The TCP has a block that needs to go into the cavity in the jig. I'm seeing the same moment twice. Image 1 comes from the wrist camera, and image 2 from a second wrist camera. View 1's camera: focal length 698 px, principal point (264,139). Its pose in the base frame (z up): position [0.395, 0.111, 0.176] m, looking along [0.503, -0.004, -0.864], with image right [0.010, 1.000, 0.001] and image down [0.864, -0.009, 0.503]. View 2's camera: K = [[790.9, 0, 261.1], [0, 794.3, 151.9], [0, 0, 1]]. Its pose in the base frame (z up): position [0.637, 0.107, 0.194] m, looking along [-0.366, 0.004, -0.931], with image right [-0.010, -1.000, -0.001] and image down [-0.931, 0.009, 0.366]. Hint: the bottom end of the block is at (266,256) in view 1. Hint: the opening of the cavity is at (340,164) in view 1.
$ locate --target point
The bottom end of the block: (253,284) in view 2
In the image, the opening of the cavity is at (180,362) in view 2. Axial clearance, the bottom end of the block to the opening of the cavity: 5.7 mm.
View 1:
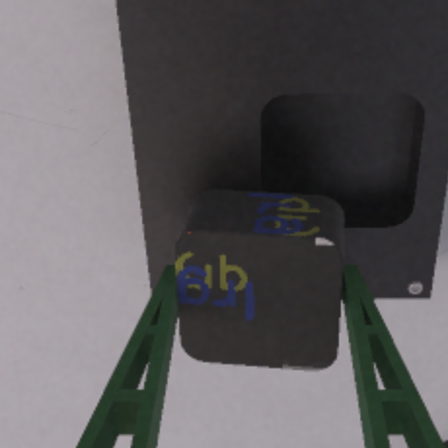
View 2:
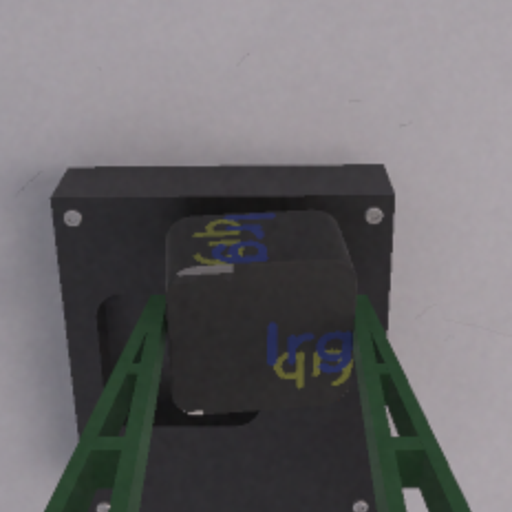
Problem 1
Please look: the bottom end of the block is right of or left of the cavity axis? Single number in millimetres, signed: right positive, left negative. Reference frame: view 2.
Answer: 17.6
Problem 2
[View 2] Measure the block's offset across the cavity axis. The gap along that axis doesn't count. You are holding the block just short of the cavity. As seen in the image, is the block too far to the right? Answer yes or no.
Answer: Yes
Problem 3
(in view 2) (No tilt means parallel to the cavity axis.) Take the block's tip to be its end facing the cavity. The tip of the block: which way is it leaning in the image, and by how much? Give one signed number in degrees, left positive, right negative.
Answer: 7°
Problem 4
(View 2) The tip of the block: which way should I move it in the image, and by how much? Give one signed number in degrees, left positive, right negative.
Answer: -7°
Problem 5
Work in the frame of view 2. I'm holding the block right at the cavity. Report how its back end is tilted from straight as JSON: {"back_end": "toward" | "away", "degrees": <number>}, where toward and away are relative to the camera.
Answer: {"back_end": "away", "degrees": 5}
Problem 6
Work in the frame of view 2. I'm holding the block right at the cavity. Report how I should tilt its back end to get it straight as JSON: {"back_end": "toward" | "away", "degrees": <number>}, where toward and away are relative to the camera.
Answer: {"back_end": "toward", "degrees": 5}
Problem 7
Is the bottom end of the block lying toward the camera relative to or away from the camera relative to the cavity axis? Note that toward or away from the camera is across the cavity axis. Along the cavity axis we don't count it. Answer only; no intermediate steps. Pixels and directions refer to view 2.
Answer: Toward
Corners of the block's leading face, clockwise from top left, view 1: (192,188), (343,197), (336,319), (197,309)
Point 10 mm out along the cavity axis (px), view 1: (343,184)
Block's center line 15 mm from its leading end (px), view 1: (261,287)
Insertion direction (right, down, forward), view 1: [0.00, -0.50, 0.86]
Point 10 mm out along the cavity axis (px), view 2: (176,385)
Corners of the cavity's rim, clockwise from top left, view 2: (93,294), (259,292), (260,426), (107,427)
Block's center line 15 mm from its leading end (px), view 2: (259,321)
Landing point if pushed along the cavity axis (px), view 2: (253,273)
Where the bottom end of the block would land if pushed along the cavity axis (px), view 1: (266,244)
